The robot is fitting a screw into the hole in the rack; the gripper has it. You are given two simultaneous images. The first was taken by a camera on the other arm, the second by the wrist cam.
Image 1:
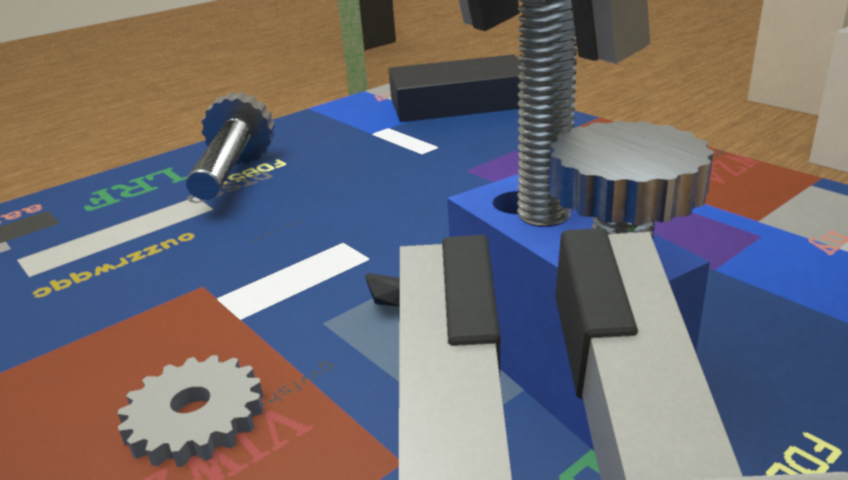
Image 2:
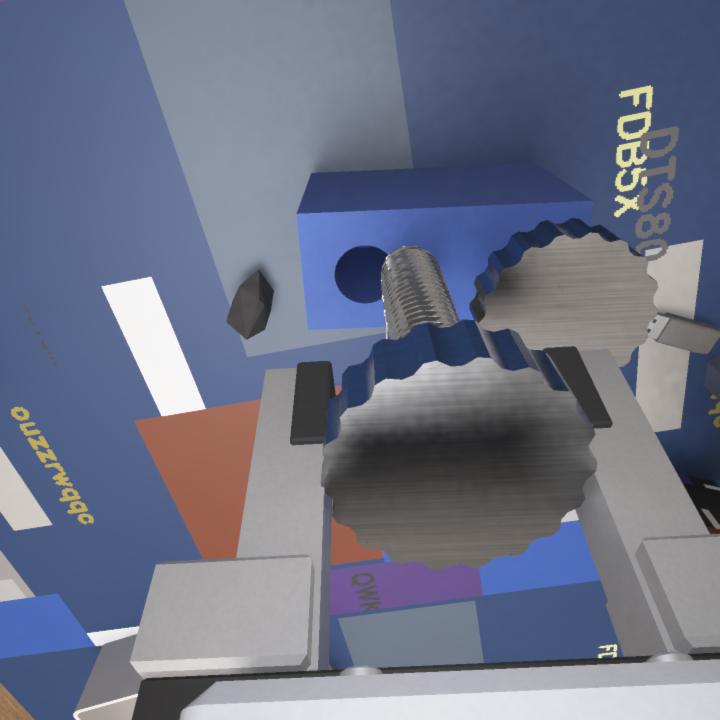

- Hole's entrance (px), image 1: x=518, y=202
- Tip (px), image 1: x=544, y=215
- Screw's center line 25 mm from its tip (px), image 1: x=545, y=153
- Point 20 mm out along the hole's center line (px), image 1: x=518, y=154
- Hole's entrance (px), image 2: x=365, y=275
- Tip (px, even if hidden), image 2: x=409, y=273
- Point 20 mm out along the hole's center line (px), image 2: x=366, y=299
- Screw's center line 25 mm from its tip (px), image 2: x=416, y=303
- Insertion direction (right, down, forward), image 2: [-0.01, -0.50, 0.87]
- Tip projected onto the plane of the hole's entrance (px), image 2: x=409, y=272
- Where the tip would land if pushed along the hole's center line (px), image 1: x=544, y=216
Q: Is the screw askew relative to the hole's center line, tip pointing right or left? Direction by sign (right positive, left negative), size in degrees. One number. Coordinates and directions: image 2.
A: 0
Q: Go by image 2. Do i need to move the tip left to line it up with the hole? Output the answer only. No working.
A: Yes
